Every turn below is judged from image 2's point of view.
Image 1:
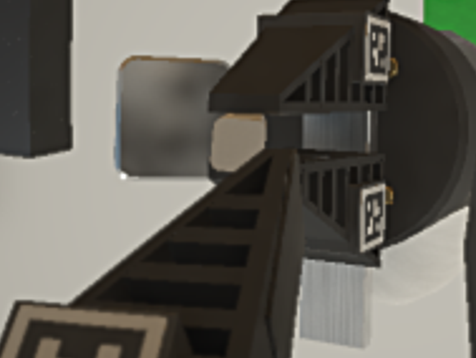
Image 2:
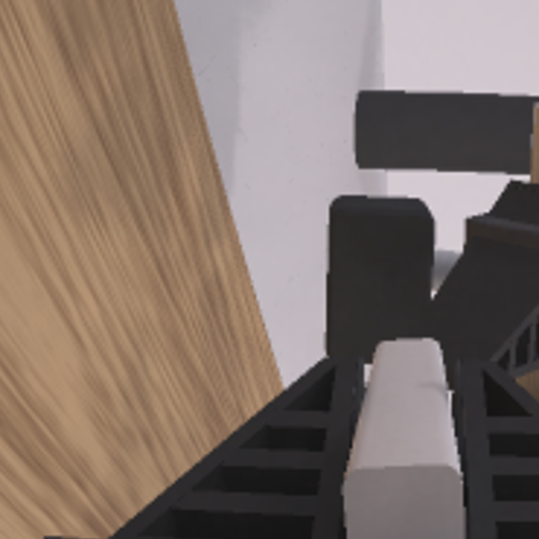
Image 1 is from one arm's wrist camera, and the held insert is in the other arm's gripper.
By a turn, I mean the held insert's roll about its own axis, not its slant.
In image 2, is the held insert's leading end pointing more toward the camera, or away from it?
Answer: away
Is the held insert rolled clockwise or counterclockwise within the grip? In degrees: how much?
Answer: counterclockwise, 4.9°
